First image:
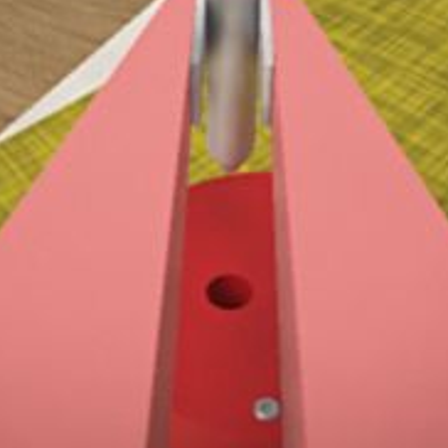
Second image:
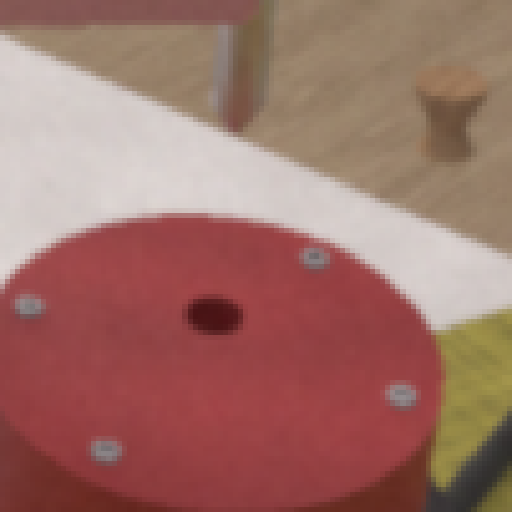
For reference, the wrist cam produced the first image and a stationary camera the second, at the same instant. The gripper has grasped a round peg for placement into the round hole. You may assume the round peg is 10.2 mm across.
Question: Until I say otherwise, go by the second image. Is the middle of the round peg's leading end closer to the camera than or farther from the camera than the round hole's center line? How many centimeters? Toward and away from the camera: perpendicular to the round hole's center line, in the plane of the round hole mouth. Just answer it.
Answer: 0.05 cm farther
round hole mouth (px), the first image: x=229, y=292
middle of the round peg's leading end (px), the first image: x=230, y=166
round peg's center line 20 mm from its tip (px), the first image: x=231, y=93
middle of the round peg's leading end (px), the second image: x=234, y=127
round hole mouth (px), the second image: x=214, y=315
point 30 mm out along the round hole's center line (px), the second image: x=228, y=193
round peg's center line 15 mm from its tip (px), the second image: x=242, y=61
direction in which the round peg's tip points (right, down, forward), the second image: [-0.09, 0.74, 0.67]
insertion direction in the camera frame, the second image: [-0.09, 0.73, 0.68]
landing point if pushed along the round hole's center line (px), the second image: x=212, y=313
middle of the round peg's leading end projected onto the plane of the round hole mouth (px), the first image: x=227, y=293
